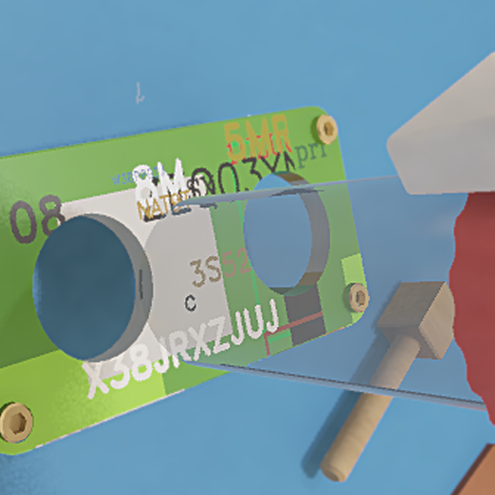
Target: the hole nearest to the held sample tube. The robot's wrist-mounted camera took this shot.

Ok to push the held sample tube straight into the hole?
Not yet. Tilt the held sample tube's back end 2° to the far side, pivoting on its tip. Shift the held sample tube 0.7 mm toward the bottom of the picture and 1.3 mm to the near side. Then guide it straight in.
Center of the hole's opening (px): (95, 287)
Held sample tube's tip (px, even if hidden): (203, 280)
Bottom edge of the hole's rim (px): (97, 362)
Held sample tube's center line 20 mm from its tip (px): (310, 282)
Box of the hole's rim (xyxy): [33, 213, 152, 361]
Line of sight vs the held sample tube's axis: 41°
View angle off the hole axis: 36°
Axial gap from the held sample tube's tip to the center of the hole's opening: 24.8 mm
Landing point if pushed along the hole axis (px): (101, 283)
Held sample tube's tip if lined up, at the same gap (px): (196, 285)
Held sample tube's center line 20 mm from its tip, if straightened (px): (314, 277)
